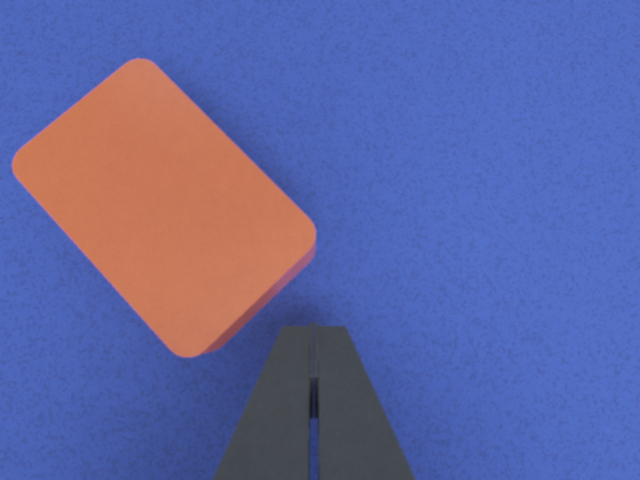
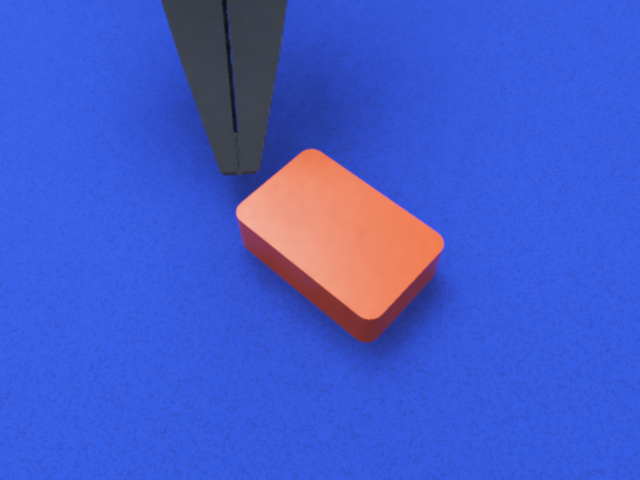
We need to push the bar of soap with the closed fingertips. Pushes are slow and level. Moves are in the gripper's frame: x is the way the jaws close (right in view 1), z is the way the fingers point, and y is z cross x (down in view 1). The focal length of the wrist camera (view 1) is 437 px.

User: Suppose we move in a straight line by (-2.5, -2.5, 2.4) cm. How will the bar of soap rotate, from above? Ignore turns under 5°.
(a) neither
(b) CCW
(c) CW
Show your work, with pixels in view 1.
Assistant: The push goes from (313, 343) to (229, 223).
In view 1, it goes mostly up.
The center of mass is at (175, 208).
The push's line passes right of the center of mass.
Pushing up, right of the center of mass, turns it counterclockwise.
Answer: b
